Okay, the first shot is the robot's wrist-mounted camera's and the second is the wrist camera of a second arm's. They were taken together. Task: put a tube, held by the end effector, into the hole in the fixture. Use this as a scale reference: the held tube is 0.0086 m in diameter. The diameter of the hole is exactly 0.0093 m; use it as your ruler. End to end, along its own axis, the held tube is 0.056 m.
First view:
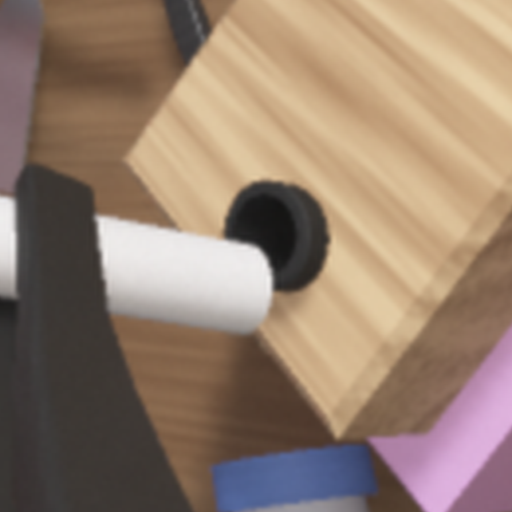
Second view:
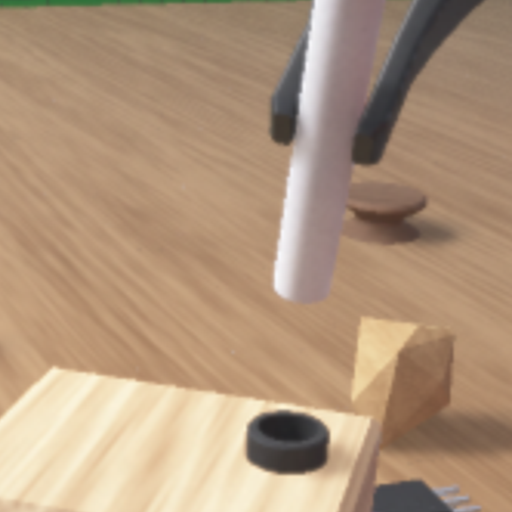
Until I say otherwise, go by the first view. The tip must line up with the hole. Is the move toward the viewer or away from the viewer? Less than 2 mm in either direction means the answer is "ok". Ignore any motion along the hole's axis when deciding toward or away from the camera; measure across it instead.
Away
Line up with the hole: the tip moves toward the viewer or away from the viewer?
Away
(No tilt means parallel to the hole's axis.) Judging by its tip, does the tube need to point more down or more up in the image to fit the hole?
up
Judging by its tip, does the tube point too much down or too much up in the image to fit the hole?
down
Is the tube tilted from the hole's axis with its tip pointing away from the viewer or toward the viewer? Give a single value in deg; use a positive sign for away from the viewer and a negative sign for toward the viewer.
-15
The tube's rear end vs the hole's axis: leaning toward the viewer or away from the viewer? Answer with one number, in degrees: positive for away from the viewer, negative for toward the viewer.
15
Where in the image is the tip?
(244, 288)
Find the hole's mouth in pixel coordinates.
(263, 234)
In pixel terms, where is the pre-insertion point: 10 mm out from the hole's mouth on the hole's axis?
(214, 227)
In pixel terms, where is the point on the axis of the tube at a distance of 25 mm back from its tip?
(39, 252)
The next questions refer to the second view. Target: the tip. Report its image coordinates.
(301, 286)
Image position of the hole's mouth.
(288, 427)
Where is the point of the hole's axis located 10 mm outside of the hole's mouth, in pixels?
(293, 365)
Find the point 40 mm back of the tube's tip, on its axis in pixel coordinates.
(346, 22)
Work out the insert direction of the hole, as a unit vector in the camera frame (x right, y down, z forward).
[-0.04, 0.86, 0.51]
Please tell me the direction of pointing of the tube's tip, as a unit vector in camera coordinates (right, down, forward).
[-0.09, 0.69, 0.72]
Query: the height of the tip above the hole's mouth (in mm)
17.9 mm
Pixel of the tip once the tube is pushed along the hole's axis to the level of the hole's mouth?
(293, 394)
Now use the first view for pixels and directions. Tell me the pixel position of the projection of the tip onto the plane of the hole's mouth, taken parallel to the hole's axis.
(335, 296)
